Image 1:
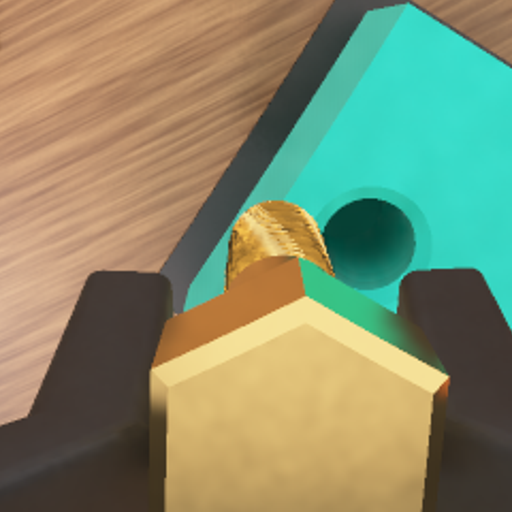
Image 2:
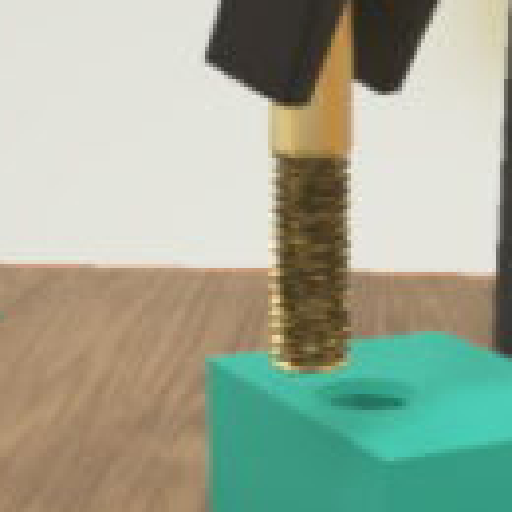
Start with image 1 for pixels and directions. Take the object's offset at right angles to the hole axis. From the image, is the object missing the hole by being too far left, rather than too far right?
Yes
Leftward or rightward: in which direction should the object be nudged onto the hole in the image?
Rightward
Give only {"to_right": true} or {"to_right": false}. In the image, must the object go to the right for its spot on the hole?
{"to_right": true}
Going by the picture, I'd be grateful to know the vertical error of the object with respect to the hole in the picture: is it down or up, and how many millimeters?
Up, 2.5 mm
